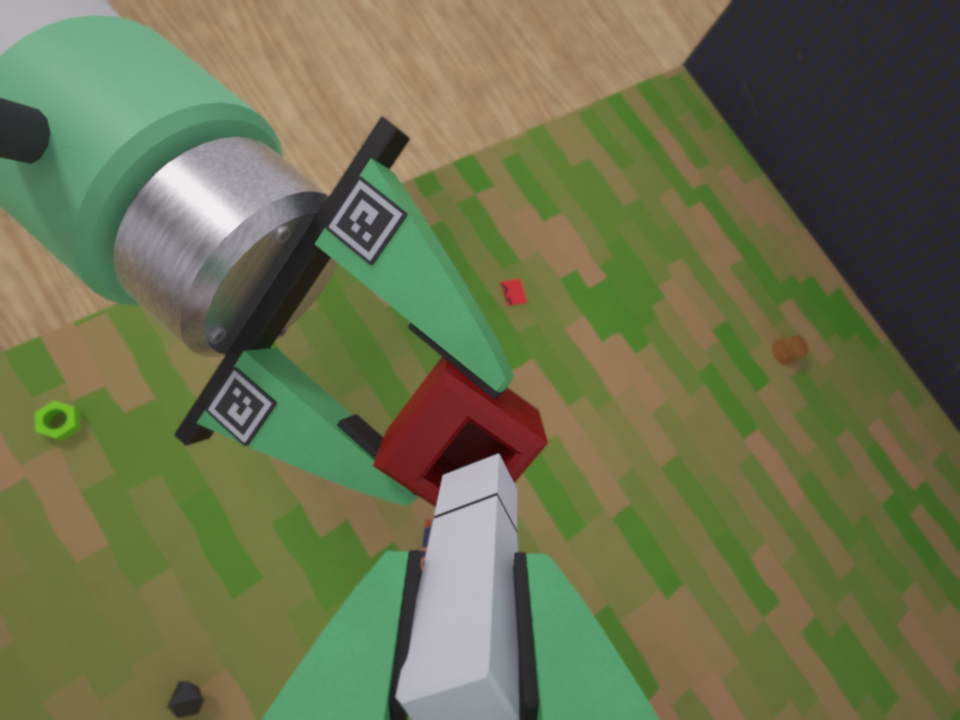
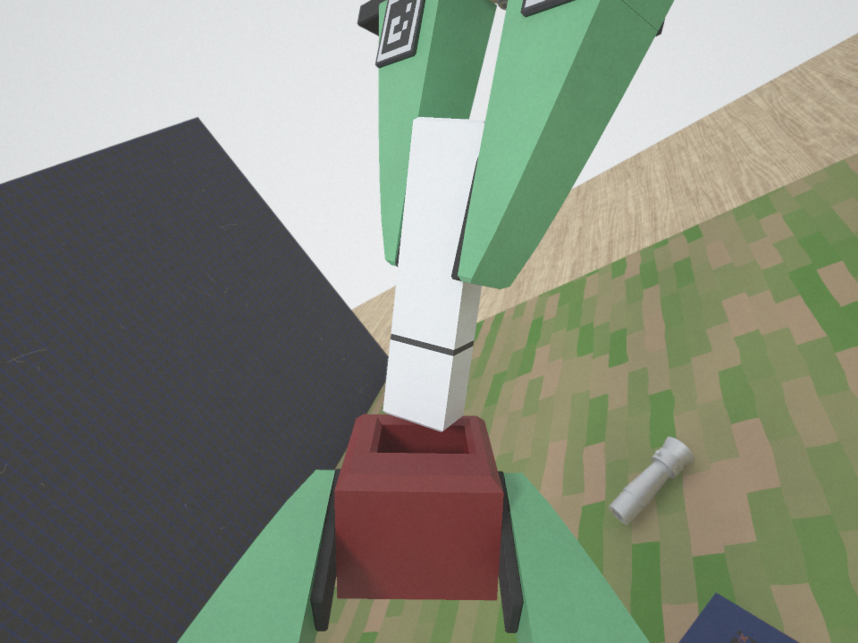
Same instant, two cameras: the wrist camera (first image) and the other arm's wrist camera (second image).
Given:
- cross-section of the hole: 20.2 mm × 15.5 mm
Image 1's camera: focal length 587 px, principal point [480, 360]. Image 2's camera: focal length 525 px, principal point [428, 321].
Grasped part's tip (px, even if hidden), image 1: [480, 480]
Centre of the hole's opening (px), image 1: [469, 468]
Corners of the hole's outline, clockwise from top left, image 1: [468, 422], [516, 455], [470, 511], [422, 480]
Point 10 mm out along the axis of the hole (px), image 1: [468, 486]
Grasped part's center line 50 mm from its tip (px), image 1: [465, 631]
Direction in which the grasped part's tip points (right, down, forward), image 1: [0.05, -0.34, 0.94]
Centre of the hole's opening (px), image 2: [423, 434]
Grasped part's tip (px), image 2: [423, 416]
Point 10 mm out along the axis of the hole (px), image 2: [424, 393]
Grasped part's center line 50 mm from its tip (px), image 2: [450, 200]
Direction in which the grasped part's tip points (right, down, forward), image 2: [-0.12, 0.96, 0.24]
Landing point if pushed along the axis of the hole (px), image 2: [423, 427]
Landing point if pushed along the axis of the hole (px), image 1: [480, 474]

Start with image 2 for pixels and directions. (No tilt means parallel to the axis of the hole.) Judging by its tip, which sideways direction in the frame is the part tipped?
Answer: Left

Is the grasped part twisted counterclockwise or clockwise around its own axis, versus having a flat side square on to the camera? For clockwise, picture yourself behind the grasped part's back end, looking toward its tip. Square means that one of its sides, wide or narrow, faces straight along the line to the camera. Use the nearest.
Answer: Clockwise

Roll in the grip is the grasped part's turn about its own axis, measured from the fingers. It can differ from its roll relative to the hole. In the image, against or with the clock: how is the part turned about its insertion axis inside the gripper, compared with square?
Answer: against the clock

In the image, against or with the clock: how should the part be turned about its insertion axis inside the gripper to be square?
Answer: with the clock

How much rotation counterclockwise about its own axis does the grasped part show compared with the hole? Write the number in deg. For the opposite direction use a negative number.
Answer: -28

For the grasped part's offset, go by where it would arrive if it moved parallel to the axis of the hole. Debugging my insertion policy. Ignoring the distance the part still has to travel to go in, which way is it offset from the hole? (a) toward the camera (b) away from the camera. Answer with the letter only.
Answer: b

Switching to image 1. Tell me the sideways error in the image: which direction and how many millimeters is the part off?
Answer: Right, 3 mm

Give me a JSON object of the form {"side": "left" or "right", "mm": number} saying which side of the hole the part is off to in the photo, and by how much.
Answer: {"side": "right", "mm": 3}
